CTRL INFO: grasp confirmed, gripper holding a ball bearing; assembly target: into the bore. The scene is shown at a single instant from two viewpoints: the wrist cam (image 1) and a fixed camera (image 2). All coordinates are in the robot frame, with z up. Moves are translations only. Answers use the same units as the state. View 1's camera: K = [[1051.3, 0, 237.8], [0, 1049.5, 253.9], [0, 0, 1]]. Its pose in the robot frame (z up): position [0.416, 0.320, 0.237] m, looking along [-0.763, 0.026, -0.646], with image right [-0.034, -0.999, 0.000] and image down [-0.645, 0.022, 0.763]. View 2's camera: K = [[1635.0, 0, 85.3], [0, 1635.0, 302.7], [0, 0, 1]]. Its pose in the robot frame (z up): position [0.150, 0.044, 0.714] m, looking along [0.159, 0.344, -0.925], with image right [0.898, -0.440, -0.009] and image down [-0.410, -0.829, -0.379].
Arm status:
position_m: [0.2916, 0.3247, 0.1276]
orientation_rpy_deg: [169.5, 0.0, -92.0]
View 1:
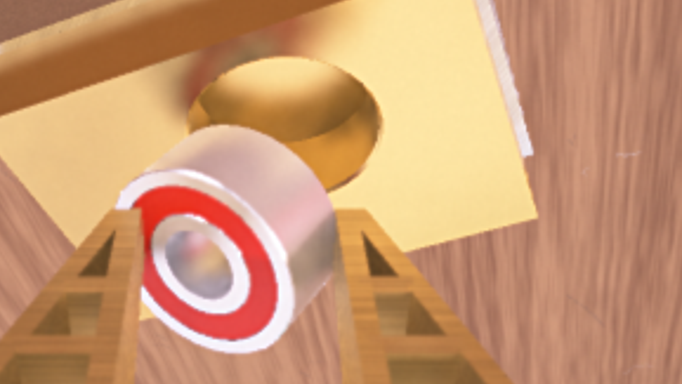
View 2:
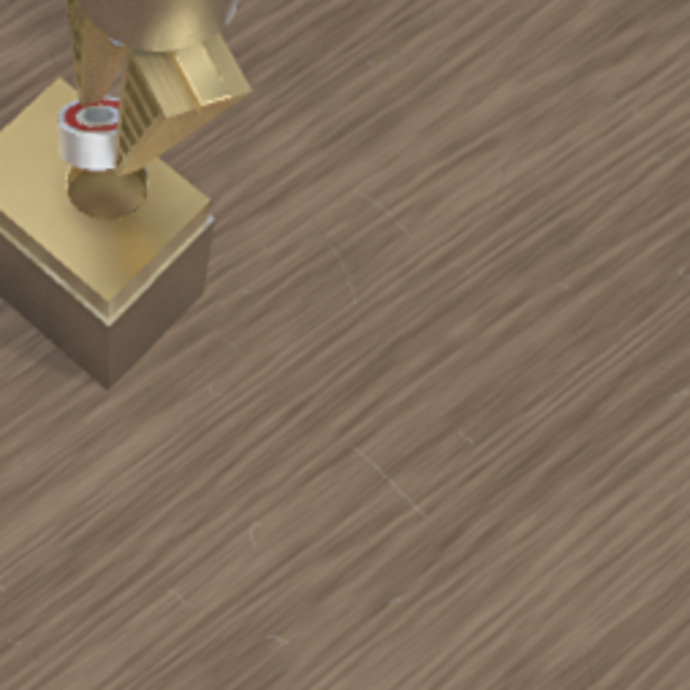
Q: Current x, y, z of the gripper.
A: [0.2916, 0.3247, 0.1276]
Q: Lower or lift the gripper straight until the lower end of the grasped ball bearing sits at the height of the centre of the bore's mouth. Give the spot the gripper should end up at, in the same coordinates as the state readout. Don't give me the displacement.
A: [0.2916, 0.3247, 0.1083]
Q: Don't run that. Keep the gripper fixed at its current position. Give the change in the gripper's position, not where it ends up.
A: [0.0000, 0.0000, 0.0000]
